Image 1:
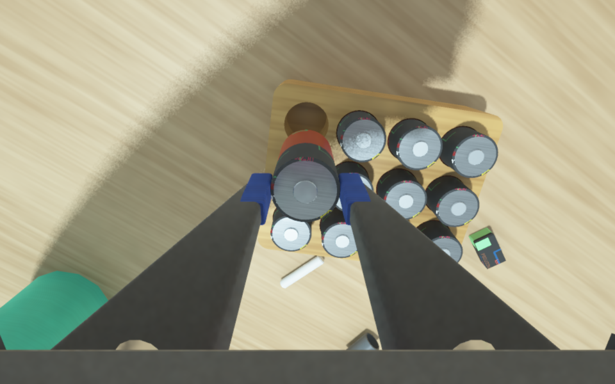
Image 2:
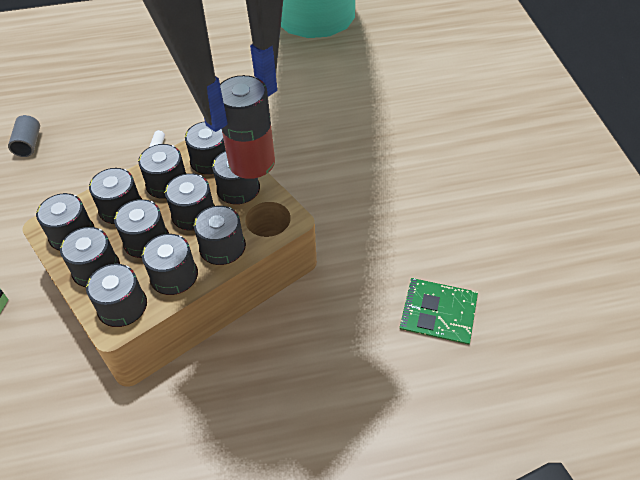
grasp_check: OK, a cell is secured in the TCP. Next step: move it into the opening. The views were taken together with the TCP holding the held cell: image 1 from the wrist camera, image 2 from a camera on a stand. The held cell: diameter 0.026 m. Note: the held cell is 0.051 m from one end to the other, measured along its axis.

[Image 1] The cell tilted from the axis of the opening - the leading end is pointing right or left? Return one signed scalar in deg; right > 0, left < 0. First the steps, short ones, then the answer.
Leading end at (306, 155)
50 mm back along its center line: (305, 191)
If it were straight, that would be at (305, 191)
The difference has a component of 0.0 px left
At about 2.71 px/mm, that's 0.0 / 2.71 = 0.0 mm
Its rear end leans asin(0.0 / 50) = 0° that way
So: 0
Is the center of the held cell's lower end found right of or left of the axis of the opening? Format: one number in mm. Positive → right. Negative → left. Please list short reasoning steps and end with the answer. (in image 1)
Leading end at (306, 155), opening at (306, 124)
Gap along the axis ≈ 43.9 mm
Pushed straight in, it lands at (306, 136)
Its miss has a component of 0.3 px right
Scale that way ≈ 1.61 px/mm
Offset = 0.3 / 1.61 = 0.2 mm
So: 0.2
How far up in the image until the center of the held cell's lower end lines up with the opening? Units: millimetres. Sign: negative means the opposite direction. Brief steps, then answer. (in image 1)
Leading end at (306, 155), opening at (306, 124)
Gap along the axis ≈ 43.9 mm
Pushed straight in, it lands at (306, 136)
Its miss has a component of 11.4 px down in the image
Scale that way ≈ 1.6 px/mm
Offset = 11.4 / 1.6 = 7.1 mm
So: 7.1
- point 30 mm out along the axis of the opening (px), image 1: (306, 135)
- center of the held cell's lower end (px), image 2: (251, 162)
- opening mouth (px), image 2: (267, 218)
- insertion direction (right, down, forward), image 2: [0.02, 0.62, 0.79]
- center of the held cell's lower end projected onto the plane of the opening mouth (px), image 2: (259, 212)
